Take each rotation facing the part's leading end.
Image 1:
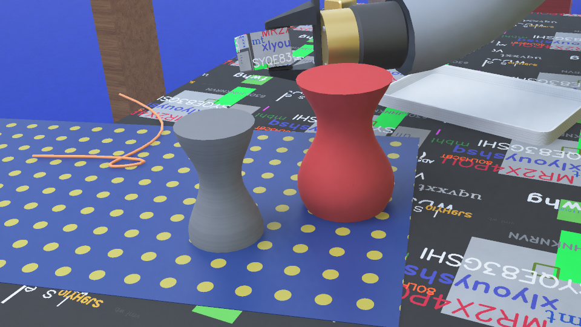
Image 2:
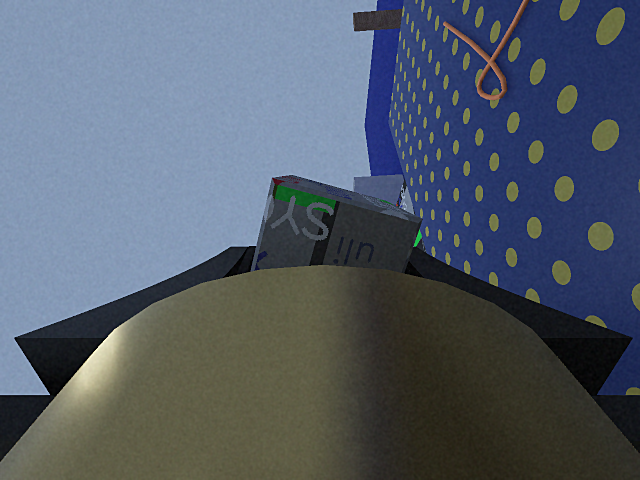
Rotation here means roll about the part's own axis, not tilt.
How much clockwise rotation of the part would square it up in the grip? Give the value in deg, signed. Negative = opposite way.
+15.2
